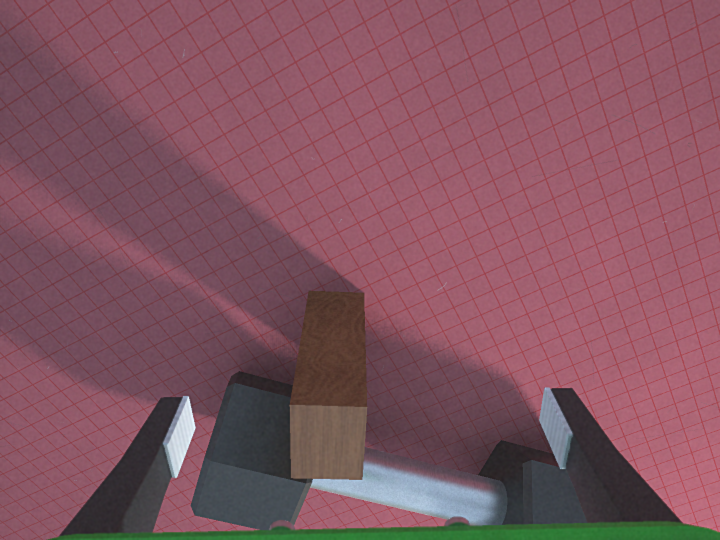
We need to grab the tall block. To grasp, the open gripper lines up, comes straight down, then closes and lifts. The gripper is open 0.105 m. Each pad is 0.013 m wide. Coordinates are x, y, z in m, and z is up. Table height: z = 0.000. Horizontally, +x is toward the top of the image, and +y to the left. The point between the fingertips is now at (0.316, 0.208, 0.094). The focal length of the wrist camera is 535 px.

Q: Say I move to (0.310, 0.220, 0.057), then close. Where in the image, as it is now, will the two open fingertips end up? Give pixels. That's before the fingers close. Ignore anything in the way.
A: (187, 355) and (473, 348)

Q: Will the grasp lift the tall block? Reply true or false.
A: false

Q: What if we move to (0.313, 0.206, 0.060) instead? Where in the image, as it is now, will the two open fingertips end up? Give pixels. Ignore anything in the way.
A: (224, 354) and (515, 347)

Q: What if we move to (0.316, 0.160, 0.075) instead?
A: (349, 372) and (666, 365)

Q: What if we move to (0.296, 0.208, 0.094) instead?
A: (199, 461) and (529, 453)

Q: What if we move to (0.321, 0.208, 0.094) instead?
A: (190, 400) and (543, 392)
